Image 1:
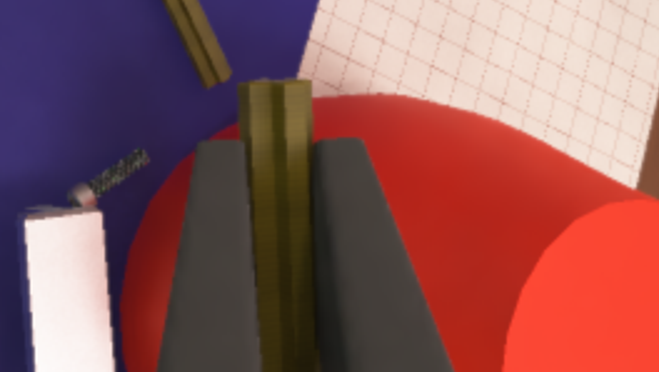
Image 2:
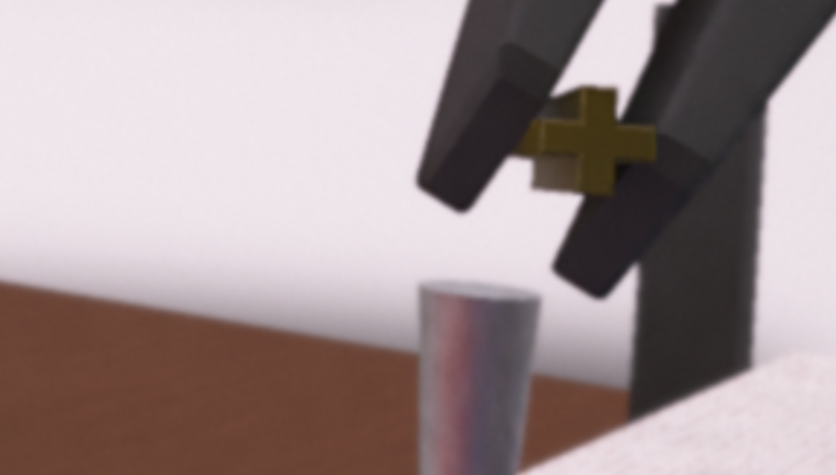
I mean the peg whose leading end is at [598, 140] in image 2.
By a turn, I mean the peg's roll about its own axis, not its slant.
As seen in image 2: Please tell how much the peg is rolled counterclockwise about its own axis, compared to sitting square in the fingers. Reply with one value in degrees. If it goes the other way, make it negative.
28
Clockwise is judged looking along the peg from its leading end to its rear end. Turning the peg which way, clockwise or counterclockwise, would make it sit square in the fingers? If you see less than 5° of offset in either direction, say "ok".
Clockwise
